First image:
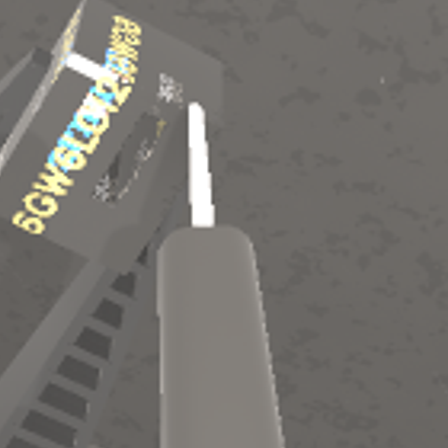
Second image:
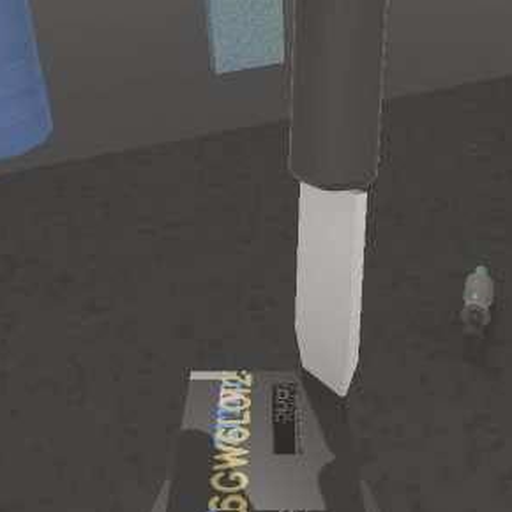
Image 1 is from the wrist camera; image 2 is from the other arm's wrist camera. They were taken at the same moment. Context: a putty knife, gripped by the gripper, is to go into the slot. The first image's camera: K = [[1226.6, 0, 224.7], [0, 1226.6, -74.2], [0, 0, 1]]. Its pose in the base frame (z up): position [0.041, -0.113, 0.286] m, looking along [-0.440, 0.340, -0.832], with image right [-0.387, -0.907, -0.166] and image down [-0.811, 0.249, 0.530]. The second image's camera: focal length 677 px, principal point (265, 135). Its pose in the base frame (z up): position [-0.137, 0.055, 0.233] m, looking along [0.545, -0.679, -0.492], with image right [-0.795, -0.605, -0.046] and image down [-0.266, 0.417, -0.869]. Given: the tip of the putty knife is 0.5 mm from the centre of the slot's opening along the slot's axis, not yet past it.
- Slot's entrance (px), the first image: (128, 160)
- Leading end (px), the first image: (194, 136)
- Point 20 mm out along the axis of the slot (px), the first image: (120, 223)
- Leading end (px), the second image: (323, 380)
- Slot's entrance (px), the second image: (285, 416)
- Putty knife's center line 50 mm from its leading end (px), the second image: (334, 134)
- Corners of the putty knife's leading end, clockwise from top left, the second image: (302, 366), (307, 364), (345, 395), (340, 396)
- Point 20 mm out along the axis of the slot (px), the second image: (286, 318)
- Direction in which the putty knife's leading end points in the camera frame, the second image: [-0.03, 0.98, 0.18]
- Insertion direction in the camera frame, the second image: [0.00, 0.97, 0.24]
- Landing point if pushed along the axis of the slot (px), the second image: (323, 382)
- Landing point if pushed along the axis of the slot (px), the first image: (194, 134)
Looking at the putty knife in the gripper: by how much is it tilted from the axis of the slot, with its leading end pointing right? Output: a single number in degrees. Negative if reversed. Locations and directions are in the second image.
-1
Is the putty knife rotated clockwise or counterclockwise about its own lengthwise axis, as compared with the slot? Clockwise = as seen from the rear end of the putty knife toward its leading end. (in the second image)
Counterclockwise
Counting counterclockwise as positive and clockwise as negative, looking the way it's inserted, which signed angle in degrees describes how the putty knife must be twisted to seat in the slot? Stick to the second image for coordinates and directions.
-31°
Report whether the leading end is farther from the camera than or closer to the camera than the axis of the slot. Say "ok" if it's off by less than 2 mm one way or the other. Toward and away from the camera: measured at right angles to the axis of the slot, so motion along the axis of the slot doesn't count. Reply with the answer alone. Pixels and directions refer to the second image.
Farther
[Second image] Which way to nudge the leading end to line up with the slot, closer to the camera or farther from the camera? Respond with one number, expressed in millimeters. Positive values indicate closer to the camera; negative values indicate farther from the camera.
11
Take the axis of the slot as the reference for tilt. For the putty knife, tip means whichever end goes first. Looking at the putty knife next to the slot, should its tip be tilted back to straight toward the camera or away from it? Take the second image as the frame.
Its tip should be tilted back away from the camera.
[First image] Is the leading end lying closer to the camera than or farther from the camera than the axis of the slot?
Closer
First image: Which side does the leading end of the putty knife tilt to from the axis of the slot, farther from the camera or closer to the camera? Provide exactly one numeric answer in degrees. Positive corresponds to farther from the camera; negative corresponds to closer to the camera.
3
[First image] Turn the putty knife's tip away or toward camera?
toward
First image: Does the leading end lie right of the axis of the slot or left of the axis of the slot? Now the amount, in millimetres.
Right, 12 mm
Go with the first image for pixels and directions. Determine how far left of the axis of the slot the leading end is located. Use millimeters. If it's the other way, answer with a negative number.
-12
